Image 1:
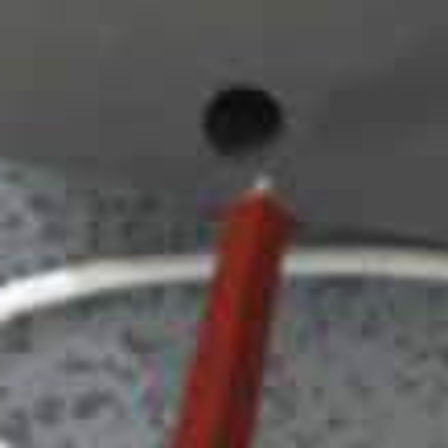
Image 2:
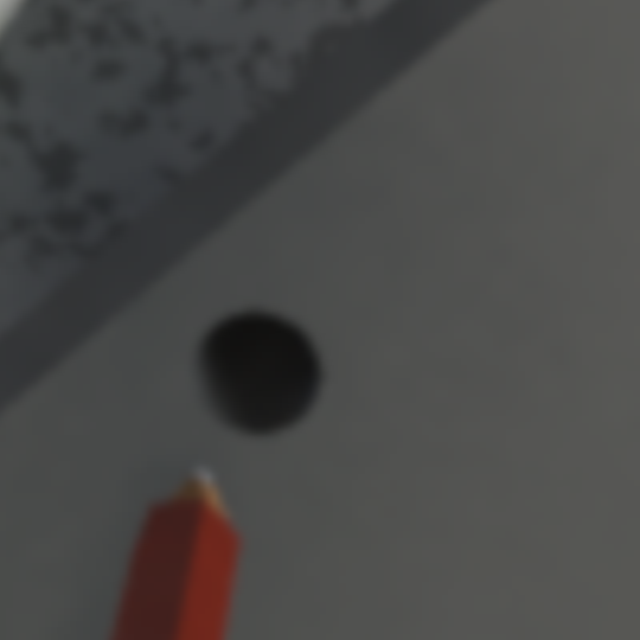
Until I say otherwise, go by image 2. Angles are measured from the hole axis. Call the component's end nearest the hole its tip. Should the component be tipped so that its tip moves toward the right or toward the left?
Its tip should move toward the right.
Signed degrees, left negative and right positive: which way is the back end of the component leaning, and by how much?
+2°
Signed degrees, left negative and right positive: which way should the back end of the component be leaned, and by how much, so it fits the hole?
-2°
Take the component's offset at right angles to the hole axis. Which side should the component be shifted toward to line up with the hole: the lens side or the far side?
the lens side
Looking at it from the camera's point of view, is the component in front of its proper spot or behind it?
behind
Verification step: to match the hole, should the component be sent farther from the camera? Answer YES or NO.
NO
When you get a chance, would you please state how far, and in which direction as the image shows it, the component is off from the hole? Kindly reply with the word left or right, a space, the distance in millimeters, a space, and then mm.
left 2 mm
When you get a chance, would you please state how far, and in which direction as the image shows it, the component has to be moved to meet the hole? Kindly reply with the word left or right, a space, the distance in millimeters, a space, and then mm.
right 2 mm
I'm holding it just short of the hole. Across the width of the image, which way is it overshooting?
To the left.
